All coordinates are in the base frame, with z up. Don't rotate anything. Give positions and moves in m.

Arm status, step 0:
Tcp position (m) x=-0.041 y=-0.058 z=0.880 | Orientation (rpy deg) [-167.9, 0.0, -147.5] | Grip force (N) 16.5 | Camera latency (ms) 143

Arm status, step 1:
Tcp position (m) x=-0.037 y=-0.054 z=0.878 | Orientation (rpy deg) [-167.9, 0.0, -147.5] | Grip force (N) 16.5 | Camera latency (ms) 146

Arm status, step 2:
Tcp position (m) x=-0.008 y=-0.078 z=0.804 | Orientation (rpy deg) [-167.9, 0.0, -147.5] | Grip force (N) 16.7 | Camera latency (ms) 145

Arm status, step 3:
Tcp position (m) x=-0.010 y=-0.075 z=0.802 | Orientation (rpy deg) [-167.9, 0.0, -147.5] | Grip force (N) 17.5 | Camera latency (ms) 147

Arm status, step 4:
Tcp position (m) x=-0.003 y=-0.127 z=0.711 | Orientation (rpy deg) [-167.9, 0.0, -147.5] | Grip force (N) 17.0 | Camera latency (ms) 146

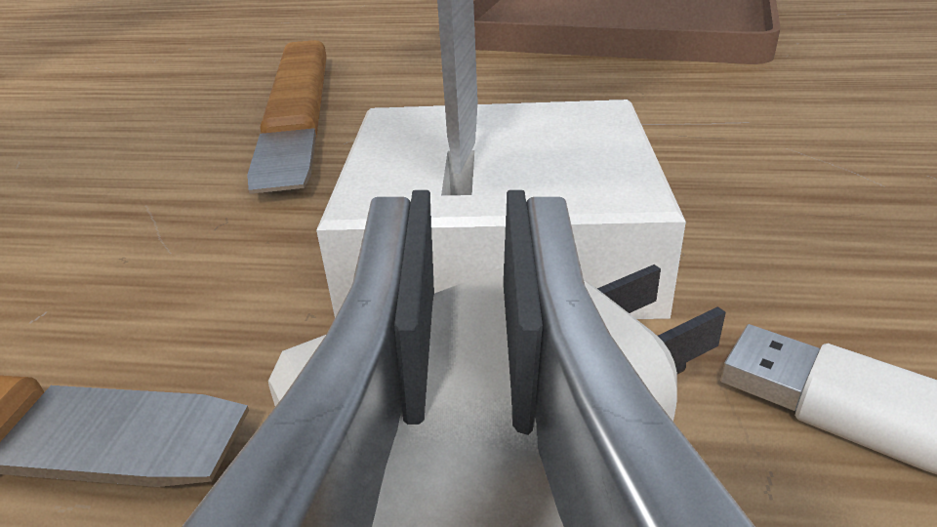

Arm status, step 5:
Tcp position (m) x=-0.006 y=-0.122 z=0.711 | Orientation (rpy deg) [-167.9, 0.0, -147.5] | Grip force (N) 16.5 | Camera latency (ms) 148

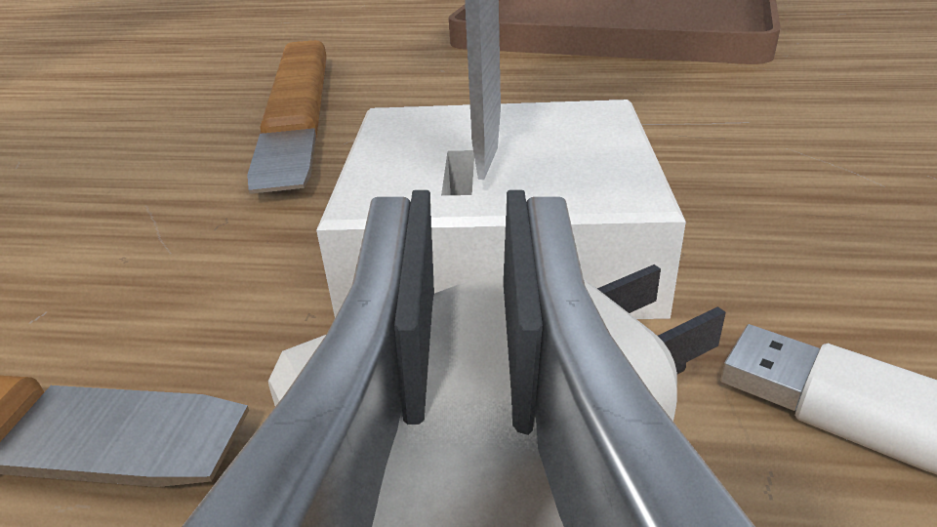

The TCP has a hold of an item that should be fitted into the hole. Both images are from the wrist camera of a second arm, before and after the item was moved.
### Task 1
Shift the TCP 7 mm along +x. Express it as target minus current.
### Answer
x=0.007 y=0.000 z=0.000
